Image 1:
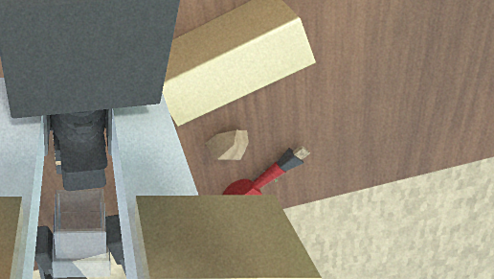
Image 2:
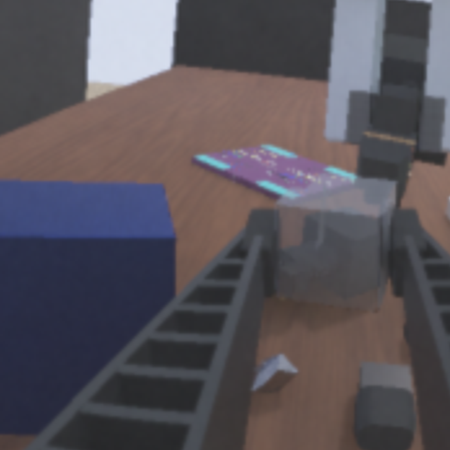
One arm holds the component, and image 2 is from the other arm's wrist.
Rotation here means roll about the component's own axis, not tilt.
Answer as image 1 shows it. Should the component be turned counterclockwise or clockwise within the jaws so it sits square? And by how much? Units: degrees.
clockwise, 6 deg

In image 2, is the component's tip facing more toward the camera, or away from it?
toward
